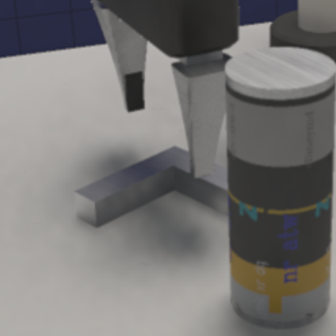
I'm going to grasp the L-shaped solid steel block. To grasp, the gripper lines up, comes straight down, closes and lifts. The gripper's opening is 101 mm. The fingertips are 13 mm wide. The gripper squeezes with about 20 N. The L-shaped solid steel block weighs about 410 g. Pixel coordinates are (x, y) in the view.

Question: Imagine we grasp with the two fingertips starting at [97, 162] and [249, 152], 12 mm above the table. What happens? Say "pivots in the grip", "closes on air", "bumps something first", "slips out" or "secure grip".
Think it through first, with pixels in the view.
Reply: Way in: clear.
The fingers overlap it by 6 mm from their tips.
They meet a corner or a slope.
That's too steep for friction to hold.
Answer: slips out
